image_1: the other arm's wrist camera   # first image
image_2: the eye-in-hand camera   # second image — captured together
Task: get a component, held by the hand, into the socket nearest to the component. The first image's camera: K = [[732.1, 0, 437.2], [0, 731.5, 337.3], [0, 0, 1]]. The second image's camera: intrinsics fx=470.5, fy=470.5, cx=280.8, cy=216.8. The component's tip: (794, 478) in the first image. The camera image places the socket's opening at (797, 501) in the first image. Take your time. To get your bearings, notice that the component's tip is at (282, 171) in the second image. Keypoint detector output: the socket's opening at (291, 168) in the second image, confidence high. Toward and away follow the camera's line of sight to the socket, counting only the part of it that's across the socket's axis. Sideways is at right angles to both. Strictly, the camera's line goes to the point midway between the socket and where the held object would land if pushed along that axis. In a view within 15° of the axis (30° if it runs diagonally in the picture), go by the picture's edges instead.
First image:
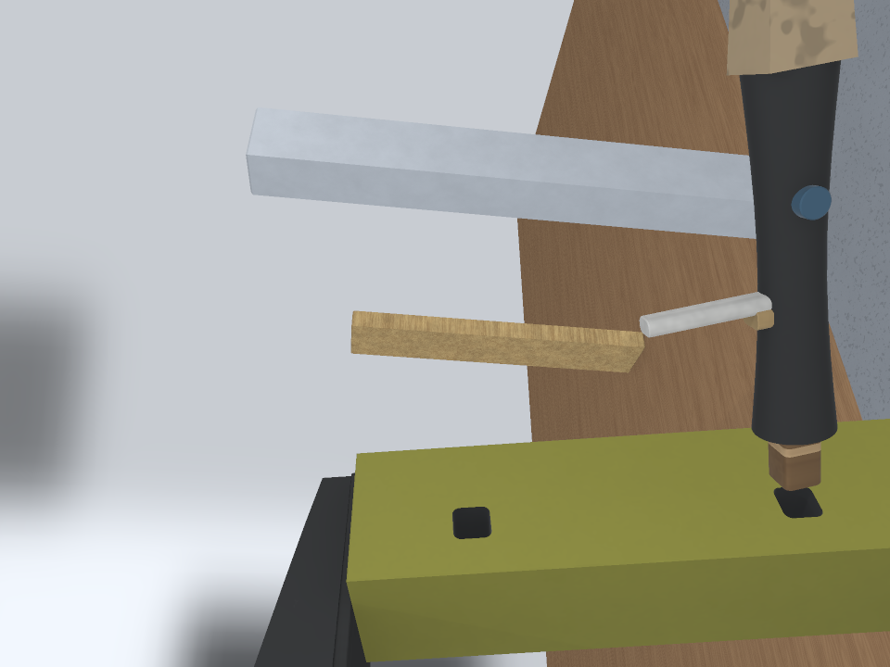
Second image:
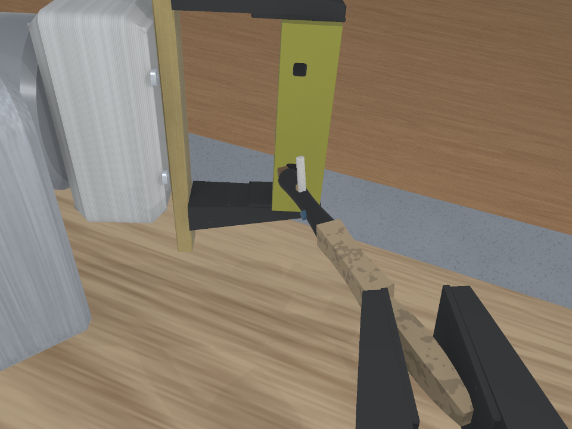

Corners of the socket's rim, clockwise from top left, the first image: (771, 488), (809, 485), (825, 516), (786, 518)
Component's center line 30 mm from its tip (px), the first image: (790, 158)
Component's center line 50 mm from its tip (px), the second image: (350, 261)
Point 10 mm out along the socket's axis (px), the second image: (292, 184)
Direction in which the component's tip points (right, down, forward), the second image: [-0.32, -0.50, 0.80]
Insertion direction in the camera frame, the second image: [0.00, -0.61, 0.80]
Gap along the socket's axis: 8 mm
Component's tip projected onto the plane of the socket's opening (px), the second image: (282, 159)
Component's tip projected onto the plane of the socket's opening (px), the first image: (775, 530)
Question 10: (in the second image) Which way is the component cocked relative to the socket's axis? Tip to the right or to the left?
Left
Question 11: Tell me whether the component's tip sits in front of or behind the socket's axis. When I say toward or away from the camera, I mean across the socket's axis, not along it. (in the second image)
In front
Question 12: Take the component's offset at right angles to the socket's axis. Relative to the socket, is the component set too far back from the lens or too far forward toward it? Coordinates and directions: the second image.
Too far forward toward the lens, 4 mm.
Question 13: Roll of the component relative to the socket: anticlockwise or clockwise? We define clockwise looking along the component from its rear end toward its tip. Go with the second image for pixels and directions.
Anticlockwise
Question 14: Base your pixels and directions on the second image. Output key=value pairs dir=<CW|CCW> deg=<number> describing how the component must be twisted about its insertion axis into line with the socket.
dir=CW deg=7
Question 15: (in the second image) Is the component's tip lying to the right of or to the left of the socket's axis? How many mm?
Left, 3 mm
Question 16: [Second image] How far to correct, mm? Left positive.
-3 mm
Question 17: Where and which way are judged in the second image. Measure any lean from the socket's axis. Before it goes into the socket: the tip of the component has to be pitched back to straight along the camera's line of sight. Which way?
Toward the lens
